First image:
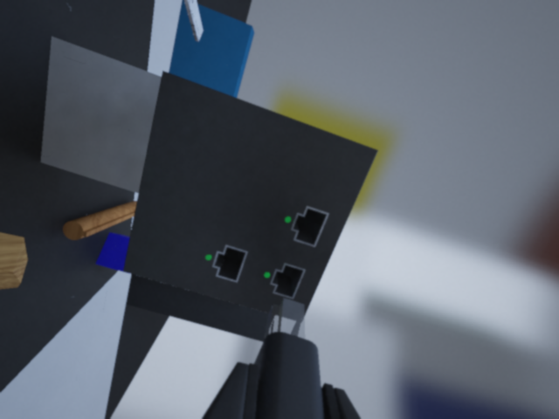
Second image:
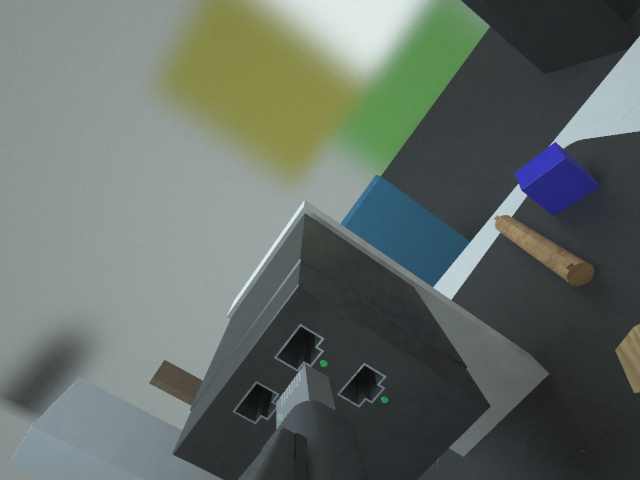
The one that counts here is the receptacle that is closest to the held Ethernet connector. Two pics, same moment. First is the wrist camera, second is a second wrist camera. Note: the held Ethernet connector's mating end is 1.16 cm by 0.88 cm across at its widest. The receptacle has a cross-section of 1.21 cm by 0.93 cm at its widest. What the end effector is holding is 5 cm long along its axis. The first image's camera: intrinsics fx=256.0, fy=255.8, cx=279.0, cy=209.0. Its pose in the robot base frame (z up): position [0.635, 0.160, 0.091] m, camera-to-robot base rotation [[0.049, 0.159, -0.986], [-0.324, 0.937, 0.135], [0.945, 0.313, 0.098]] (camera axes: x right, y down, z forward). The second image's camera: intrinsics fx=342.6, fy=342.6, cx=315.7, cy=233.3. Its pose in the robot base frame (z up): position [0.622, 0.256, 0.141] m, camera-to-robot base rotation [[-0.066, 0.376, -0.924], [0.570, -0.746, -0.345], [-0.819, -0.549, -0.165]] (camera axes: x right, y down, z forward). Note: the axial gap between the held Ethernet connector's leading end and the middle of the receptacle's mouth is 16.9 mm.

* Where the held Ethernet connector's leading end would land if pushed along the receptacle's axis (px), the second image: (304, 345)
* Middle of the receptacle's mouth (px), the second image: (299, 348)
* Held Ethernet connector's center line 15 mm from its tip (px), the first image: (284, 358)
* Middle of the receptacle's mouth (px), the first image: (289, 281)
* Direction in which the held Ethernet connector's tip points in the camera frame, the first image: [0.07, -0.35, 0.94]
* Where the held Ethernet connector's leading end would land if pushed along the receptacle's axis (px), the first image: (285, 284)

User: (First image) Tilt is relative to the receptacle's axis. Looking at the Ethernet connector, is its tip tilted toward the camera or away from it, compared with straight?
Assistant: toward

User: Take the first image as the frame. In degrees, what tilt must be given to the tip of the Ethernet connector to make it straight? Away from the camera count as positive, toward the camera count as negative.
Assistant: +4°
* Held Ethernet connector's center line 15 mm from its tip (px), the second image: (307, 441)

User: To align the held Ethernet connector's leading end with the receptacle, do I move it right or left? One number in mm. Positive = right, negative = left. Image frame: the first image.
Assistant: 1
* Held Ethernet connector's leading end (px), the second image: (302, 388)
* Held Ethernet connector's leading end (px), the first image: (287, 314)
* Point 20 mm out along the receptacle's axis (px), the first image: (291, 318)

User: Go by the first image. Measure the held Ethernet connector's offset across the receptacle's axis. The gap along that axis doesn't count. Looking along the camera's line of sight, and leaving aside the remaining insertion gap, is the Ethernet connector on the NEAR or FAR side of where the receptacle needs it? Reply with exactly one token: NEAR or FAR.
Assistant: FAR

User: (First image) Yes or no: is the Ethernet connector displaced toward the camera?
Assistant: No
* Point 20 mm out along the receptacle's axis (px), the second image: (295, 401)

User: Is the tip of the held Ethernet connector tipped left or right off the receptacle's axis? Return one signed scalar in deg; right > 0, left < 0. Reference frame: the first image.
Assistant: 5

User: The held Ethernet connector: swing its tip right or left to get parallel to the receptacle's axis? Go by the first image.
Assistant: Left

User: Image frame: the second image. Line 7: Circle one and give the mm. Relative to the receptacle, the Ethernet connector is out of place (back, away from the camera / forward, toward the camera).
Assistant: Forward, toward the camera, 1 mm

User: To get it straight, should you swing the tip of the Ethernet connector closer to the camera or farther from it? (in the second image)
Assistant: closer
